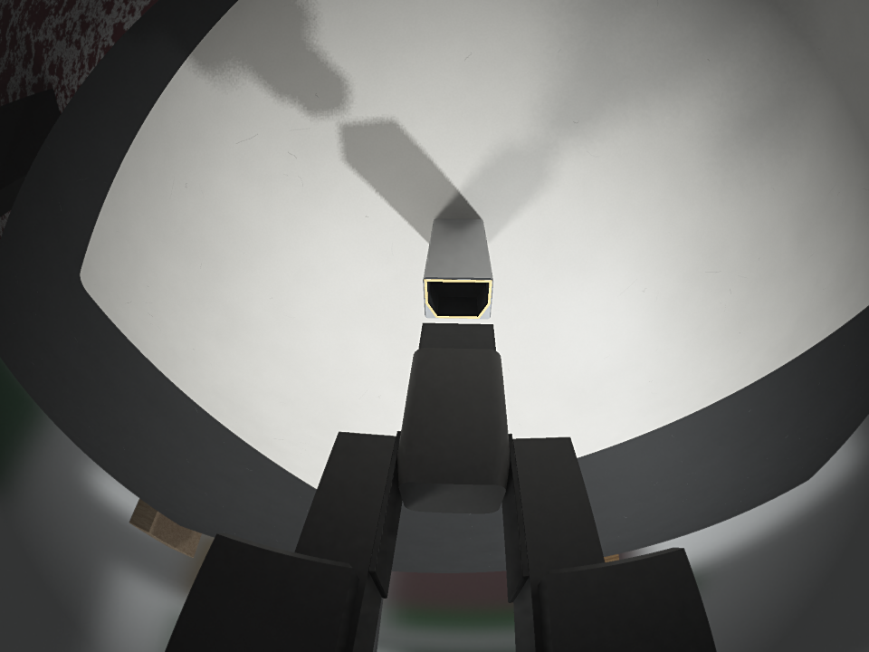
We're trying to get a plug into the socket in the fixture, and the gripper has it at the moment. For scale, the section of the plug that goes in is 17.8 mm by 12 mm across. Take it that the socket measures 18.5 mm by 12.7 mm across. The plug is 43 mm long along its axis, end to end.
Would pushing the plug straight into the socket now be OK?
Yes. It's lined up and straight, so push it straight in.
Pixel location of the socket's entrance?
(457, 299)
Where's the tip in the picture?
(457, 340)
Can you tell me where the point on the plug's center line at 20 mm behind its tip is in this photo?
(455, 401)
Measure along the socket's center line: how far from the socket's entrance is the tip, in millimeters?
19 mm
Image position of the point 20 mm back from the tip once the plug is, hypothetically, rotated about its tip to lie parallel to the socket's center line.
(456, 400)
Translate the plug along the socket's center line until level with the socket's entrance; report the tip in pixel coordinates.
(458, 299)
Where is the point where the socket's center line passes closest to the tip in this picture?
(457, 340)
